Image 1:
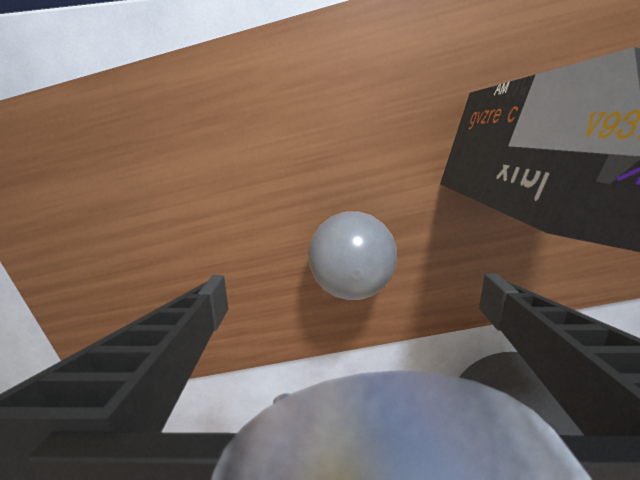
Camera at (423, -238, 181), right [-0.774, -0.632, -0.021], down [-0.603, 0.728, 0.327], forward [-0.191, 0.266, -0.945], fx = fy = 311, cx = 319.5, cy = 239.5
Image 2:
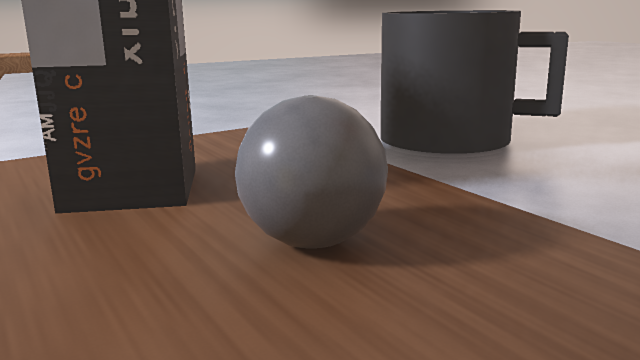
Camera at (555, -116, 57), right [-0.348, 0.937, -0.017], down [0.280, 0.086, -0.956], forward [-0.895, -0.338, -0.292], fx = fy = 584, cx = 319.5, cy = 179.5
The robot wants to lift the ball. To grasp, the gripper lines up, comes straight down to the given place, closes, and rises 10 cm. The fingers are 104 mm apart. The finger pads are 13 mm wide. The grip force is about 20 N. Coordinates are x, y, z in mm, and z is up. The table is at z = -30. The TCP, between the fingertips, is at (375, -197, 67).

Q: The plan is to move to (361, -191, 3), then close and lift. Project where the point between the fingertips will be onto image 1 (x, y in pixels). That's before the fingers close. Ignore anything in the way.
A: (354, 261)

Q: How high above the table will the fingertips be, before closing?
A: 33 mm

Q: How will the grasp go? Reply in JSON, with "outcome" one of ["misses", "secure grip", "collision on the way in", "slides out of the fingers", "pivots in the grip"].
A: {"outcome": "secure grip"}

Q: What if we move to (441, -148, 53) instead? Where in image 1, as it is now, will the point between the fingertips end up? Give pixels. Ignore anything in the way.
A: (167, 268)

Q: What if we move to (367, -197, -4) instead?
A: (353, 244)
